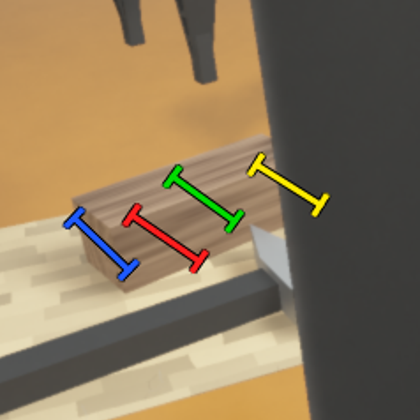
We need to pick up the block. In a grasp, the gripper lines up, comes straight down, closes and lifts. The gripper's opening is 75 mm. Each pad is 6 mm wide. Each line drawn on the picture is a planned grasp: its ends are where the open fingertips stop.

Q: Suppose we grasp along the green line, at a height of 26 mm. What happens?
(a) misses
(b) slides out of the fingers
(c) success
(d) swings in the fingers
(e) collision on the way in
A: c
